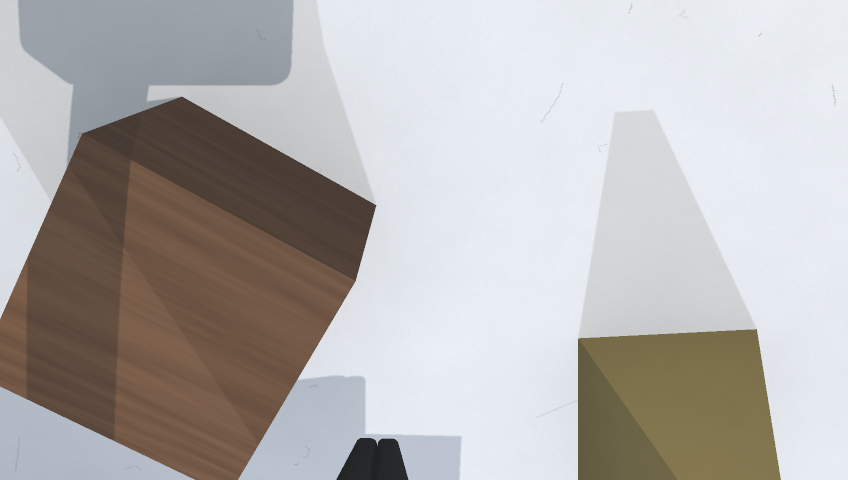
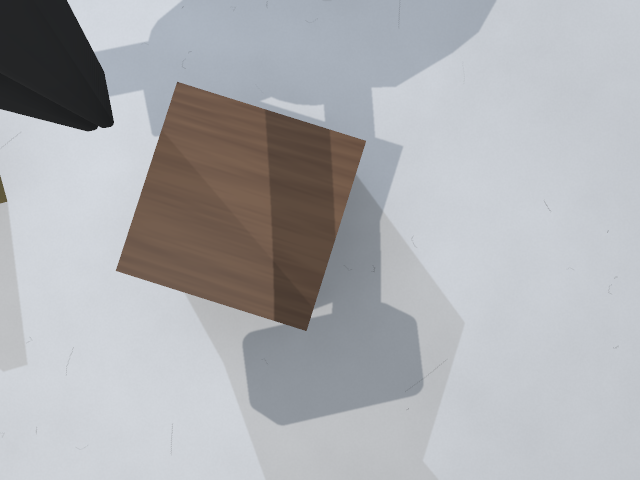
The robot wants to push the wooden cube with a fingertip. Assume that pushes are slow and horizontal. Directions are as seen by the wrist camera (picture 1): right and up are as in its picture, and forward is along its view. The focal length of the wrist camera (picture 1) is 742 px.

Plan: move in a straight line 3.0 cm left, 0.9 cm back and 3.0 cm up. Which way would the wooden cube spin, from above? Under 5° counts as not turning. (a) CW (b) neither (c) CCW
b

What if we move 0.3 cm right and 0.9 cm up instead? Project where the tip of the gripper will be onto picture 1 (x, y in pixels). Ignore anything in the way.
(388, 428)

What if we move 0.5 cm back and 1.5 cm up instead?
(376, 407)

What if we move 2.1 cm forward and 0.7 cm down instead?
(382, 472)
